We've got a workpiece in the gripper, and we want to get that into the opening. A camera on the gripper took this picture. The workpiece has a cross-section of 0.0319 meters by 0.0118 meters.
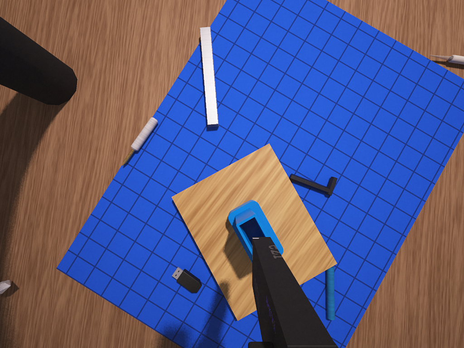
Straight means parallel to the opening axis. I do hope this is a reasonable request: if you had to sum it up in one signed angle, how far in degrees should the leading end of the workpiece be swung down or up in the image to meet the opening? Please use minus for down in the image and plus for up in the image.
-3°
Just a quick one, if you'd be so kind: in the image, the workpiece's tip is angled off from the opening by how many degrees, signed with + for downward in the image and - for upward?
-3°
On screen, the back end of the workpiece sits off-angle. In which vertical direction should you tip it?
Up
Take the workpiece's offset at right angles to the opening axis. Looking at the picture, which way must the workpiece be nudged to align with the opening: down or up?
Down
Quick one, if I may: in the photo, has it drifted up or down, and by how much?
Up, 1 mm
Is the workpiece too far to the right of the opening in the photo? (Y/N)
N
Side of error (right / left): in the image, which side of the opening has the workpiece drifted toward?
Left
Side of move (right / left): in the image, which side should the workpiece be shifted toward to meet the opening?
Right
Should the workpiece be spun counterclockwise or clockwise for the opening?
Counterclockwise
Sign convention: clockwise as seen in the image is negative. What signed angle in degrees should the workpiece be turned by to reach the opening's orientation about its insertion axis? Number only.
29
